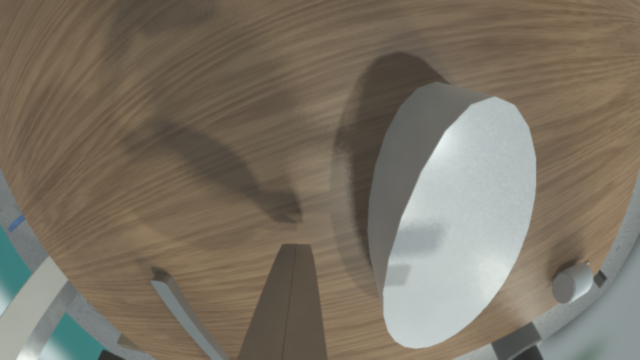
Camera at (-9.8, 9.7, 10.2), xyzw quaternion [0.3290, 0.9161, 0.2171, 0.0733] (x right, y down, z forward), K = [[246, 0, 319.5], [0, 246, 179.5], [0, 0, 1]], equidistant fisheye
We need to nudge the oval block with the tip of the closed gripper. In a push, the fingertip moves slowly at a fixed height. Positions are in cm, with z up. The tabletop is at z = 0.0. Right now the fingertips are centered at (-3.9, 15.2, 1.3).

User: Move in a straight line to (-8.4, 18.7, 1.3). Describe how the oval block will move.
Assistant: It slides along with almost no turn.

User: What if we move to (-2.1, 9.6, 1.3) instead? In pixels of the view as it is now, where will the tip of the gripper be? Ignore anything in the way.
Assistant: (186, 188)

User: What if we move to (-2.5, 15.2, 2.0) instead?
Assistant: (274, 269)

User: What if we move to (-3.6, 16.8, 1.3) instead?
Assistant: (313, 268)
